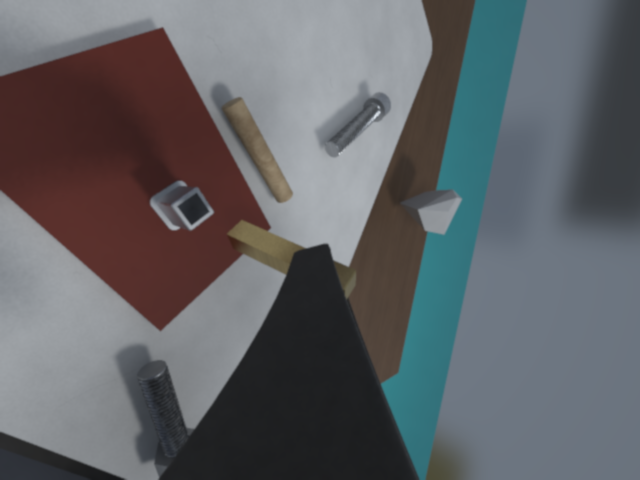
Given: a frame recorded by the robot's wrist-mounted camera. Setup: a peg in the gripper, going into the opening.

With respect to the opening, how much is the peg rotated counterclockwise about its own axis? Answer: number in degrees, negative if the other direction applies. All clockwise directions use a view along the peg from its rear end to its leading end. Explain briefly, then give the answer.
Across its leading end, its midline runs from [229, 240] to [243, 227]
Matched to the opening, that would run from [229, 240] to [243, 227]
So it's rolled about 0°
So: 0
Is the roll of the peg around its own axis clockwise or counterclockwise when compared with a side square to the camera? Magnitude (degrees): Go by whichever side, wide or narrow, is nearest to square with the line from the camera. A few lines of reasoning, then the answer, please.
Across its leading end, its midline runs from [229, 240] to [243, 227]
Square to the camera, that would run from [232, 242] to [241, 225]
So it's rolled about 30° clockwise
So: clockwise, 30 degrees
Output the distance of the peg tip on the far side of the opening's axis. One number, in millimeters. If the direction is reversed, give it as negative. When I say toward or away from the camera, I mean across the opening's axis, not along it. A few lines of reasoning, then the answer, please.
Leading end at [236, 234], opening at [194, 209]
Gap along the axis ≈ 16.5 mm
Pushed straight in, it lands at [214, 228]
Its miss has a component of 24.7 px away from the camera
Scale that way ≈ 2.28 px/mm
Offset = 24.7 / 2.28 = 10.8 mm
So: 10.8
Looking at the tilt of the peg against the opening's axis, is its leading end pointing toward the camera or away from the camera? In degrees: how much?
toward, 16 degrees
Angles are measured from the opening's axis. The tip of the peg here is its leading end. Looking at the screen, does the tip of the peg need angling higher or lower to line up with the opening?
Lower
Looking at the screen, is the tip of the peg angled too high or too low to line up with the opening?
Too high
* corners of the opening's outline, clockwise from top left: [176, 206], [196, 192], [209, 211], [191, 225]
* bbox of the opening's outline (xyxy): [176, 192, 209, 225]
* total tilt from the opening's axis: 18 degrees
